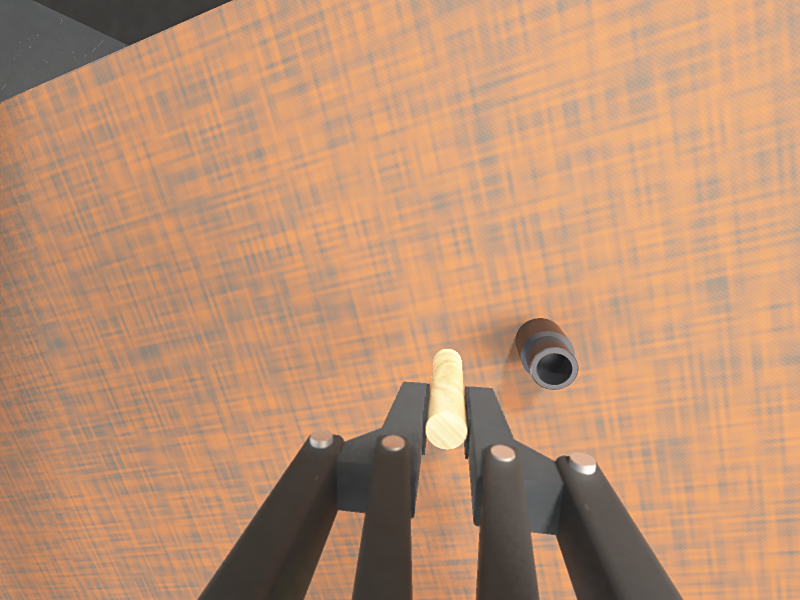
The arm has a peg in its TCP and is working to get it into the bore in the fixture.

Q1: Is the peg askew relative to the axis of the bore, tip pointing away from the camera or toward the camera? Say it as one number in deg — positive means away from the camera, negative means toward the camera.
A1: 1
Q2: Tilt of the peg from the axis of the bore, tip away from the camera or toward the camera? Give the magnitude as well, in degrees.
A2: 1° away
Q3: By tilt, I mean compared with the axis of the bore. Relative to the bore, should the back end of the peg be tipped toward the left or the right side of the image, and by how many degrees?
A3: Toward the left side, 3 degrees
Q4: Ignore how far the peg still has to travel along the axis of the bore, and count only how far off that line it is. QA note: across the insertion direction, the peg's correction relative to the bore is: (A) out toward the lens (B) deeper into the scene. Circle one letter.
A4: B
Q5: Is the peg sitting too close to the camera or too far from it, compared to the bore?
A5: Too close
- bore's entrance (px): (554, 369)
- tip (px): (447, 362)
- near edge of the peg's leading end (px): (444, 349)
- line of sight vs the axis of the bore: 25°
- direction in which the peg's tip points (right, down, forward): [0.12, -0.21, 0.97]
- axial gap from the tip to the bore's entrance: 9.8 mm
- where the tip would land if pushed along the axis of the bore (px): (448, 352)
